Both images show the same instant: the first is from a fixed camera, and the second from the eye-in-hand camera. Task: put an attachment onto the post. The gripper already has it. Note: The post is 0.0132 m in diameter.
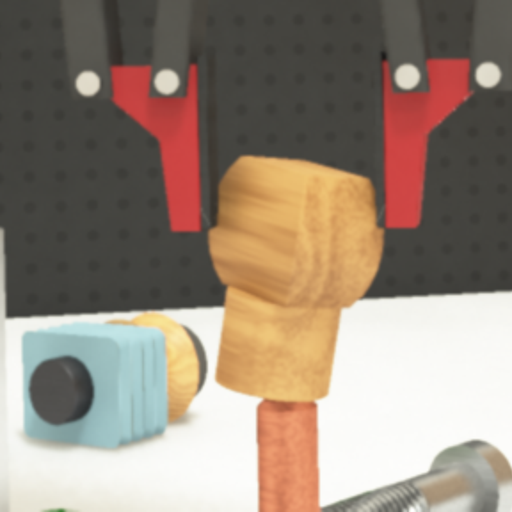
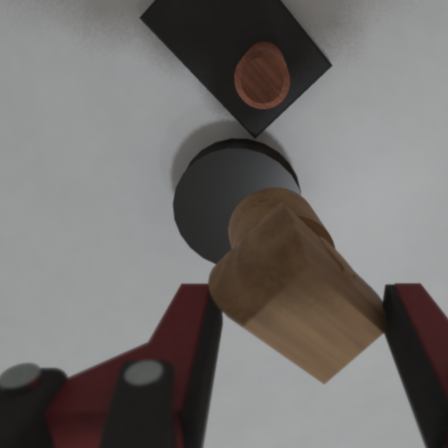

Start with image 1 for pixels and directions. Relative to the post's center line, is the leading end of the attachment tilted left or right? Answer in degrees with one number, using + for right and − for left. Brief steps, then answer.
Leading end at [271, 387]
30 mm back along its center line: [294, 233]
If it were straight, that would be at [267, 231]
The difference has a component of 26.7 px right
At about 5.23 px/mm, that's 26.7 / 5.23 = 5.1 mm
Its tail end leans asin(5.1 / 30) = 10° that way, so its leading end points left
So: -10
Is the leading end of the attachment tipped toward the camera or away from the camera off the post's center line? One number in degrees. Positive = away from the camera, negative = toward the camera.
2
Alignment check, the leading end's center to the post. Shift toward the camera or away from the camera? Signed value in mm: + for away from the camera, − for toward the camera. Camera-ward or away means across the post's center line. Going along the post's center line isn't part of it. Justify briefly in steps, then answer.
Leading end at [271, 387], post at [286, 398]
Gap along the axis ≈ 8.7 mm
Pushed straight on, it lands at [272, 432]
Its miss has a component of 33.0 px toward the camera
Scale that way ≈ 0.97 px/mm
Offset = 33.0 / 0.97 = 34.0 mm
So: 34.0
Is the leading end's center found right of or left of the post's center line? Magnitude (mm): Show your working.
Leading end at [271, 387], post at [286, 398]
Gap along the axis ≈ 8.7 mm
Pushed straight on, it lands at [272, 432]
Its miss has a component of 14.9 px left
Scale that way ≈ 4.98 px/mm
Offset = 14.9 / 4.98 = 3.0 mm
So: 3.0 mm left
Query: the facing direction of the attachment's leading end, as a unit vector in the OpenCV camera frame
[-0.15, 0.99, 0.03]
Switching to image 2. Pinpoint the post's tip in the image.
[262, 81]
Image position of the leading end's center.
[272, 229]
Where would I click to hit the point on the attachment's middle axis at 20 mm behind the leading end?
[289, 267]
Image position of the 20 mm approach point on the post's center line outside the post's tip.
[260, 92]
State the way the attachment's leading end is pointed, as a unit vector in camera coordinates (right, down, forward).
[-0.26, -0.46, 0.85]
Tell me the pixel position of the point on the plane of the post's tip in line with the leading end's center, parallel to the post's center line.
[272, 216]
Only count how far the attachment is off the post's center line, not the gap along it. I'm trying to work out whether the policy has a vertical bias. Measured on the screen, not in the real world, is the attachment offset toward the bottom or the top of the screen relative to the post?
Bottom
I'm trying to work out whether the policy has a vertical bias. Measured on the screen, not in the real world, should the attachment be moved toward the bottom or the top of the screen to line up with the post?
Top
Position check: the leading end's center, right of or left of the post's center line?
Right
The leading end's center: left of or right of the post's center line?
Right
